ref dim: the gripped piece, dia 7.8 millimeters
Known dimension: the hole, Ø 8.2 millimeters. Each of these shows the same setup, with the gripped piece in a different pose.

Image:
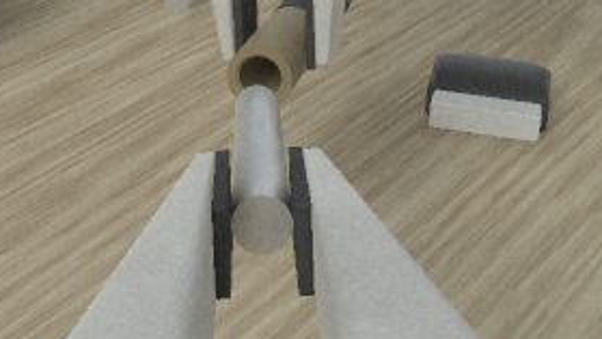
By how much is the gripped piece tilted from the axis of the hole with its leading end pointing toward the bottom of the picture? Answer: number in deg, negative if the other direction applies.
7

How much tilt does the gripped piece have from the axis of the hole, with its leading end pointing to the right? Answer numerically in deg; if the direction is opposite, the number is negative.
-16

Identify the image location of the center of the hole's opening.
[259, 78]

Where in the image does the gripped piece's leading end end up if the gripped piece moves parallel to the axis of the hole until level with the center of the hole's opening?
[273, 84]

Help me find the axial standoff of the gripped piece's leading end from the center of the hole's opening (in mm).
11.4 mm

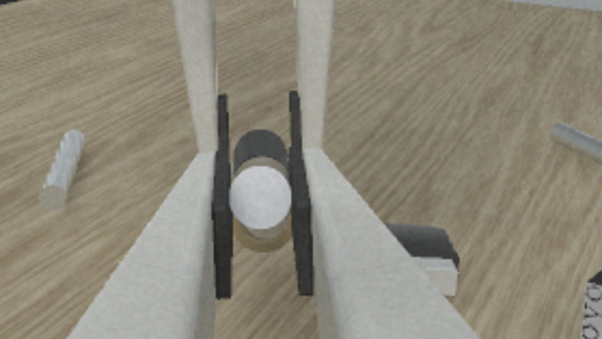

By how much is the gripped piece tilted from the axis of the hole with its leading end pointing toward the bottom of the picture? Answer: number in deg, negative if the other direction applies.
17

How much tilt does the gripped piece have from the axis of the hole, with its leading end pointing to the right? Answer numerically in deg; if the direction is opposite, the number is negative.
1

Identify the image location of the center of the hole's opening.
[263, 218]

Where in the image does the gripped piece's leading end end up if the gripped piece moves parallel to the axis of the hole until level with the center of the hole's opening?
[264, 200]

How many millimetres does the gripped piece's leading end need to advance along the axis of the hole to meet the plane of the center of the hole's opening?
Unclear from nearly end-on: probably 9 to 31 mm. A side view would help.

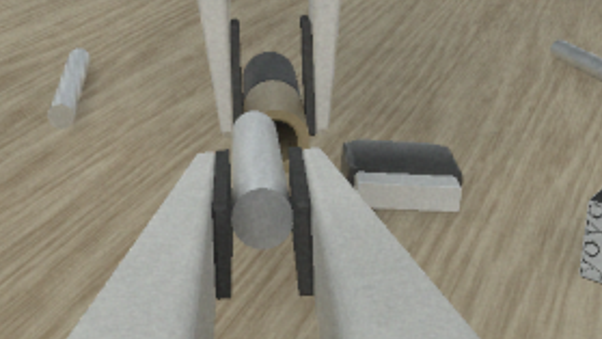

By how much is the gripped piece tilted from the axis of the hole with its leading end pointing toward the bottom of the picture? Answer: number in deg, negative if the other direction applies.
4

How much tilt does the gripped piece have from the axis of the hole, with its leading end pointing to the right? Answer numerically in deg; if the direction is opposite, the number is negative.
0

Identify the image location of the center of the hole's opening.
[276, 142]

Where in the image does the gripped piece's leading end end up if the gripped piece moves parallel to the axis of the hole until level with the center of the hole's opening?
[253, 115]

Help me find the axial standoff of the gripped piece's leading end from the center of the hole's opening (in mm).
12.4 mm
